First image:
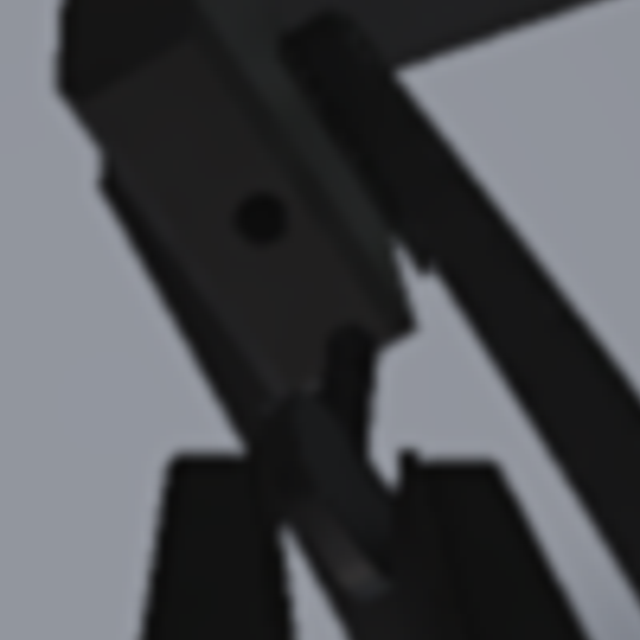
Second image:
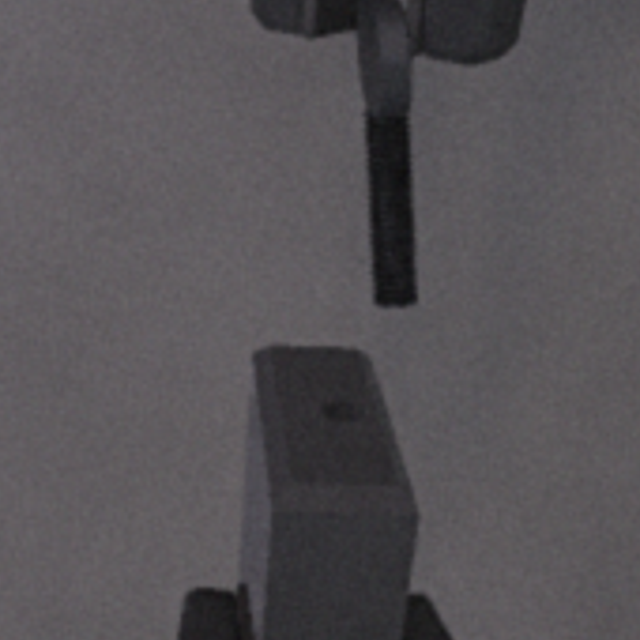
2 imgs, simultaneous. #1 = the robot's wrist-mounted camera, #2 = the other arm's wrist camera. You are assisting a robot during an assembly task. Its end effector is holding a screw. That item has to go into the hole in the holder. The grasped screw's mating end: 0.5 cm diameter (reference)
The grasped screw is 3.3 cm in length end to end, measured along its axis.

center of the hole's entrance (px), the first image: [262, 219]
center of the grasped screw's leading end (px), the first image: [352, 347]
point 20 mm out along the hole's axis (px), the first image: [276, 310]
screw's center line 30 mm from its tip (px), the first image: [331, 517]
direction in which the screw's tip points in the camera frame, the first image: [0.15, -0.46, 0.88]
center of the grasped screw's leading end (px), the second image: [395, 302]
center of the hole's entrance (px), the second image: [343, 411]
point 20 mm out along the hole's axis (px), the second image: [358, 250]
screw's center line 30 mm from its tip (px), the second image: [381, 19]
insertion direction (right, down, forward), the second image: [-0.03, 0.83, 0.56]
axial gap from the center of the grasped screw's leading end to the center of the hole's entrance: 17.2 mm
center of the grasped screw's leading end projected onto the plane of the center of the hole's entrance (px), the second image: [379, 444]
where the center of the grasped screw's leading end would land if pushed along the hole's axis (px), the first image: [335, 267]
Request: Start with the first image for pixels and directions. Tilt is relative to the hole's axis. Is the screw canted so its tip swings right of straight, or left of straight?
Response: Right
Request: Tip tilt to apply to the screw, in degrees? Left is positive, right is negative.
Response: +8°
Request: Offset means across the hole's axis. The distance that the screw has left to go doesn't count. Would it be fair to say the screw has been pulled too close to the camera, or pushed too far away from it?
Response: pushed
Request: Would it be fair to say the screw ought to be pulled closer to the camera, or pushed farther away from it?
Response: pulled
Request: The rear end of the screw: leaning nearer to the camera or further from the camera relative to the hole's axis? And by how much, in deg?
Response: nearer, 2°
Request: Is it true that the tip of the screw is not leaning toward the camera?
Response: Yes
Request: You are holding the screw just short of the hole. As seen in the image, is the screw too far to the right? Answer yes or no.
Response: Yes
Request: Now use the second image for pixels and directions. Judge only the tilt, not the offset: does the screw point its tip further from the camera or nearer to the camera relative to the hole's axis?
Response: nearer
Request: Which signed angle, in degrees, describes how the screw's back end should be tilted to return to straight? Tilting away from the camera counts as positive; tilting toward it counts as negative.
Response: -4°
